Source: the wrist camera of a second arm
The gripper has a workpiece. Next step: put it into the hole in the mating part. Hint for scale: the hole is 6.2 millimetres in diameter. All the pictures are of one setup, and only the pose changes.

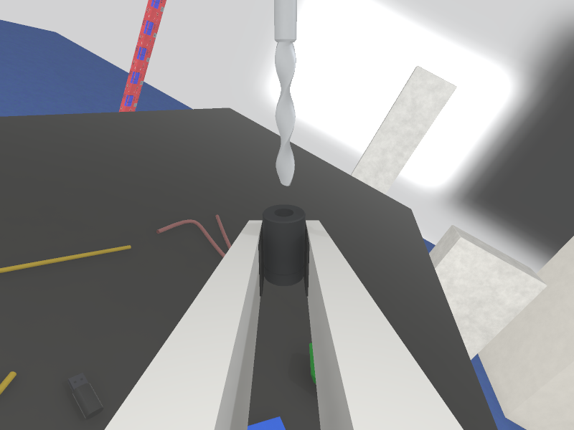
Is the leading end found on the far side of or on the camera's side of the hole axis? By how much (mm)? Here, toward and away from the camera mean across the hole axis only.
3.4 mm to the far side
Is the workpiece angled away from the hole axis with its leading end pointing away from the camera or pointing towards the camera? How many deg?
0.0°
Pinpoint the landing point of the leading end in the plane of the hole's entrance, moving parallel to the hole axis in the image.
(285, 208)
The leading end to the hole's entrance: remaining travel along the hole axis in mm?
8.7 mm

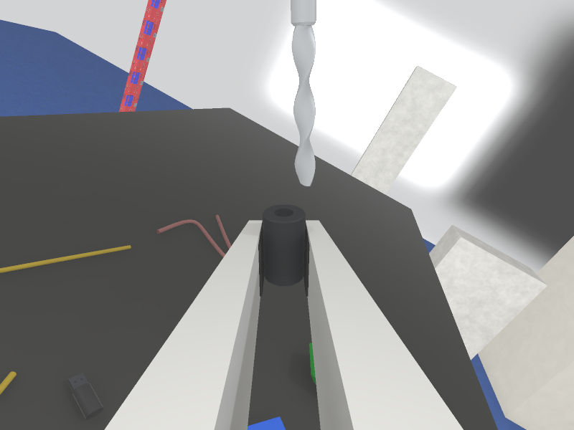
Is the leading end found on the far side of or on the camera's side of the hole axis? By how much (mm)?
5.1 mm to the camera's side
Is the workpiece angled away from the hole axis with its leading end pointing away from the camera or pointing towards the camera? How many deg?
2.0° away
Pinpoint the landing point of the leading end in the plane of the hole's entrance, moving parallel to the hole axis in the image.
(304, 219)
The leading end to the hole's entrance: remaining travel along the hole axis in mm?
11.8 mm

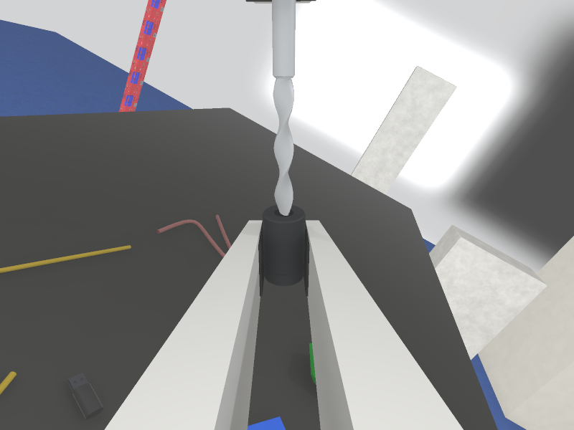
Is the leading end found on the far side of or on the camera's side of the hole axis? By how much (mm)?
0.0 mm
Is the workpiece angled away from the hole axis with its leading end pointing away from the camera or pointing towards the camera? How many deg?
0.0°
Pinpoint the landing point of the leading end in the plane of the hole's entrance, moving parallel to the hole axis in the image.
(283, 212)
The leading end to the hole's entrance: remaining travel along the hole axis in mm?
0.2 mm

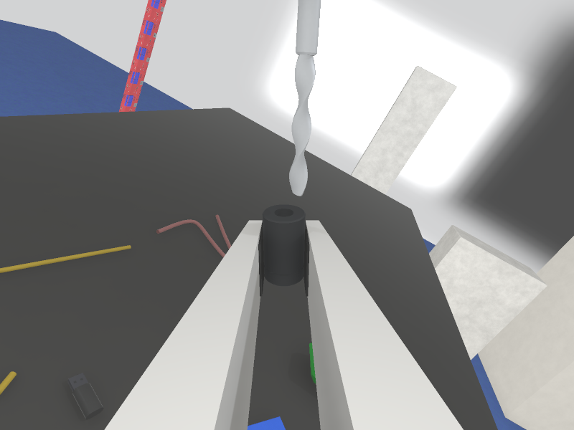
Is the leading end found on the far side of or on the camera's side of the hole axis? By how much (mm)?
2.5 mm to the far side
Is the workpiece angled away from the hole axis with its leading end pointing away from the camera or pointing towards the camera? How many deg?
2.4° towards
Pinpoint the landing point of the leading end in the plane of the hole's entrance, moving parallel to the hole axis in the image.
(296, 209)
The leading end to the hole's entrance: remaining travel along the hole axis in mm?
5.7 mm

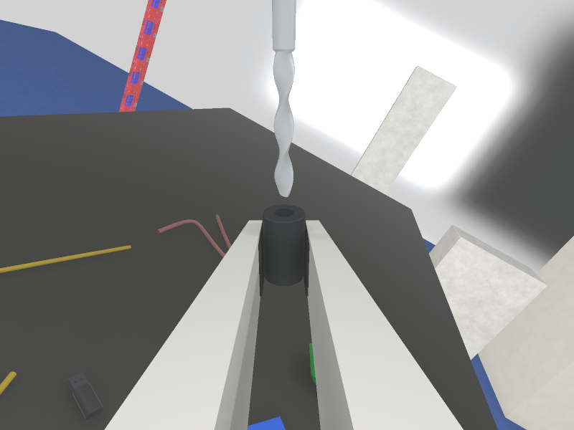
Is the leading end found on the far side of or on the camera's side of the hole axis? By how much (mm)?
0.0 mm
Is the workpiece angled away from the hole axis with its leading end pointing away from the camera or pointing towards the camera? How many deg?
0.0°
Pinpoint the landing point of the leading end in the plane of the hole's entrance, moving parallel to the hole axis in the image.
(283, 212)
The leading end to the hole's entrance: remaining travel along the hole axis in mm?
6.4 mm

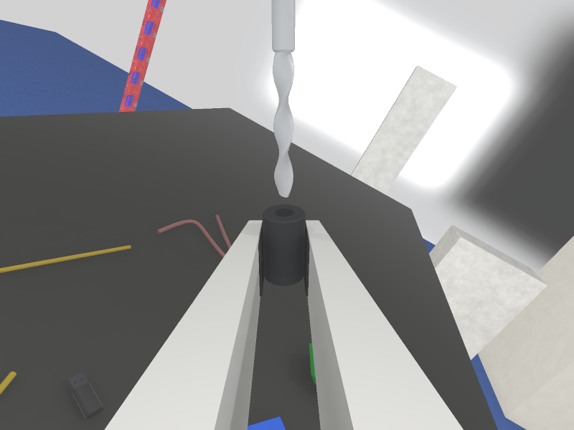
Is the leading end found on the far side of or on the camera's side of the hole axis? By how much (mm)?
0.0 mm
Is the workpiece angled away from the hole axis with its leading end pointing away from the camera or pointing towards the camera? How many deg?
0.0°
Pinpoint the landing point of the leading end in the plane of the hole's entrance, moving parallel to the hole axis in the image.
(283, 212)
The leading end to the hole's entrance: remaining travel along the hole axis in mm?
6.2 mm
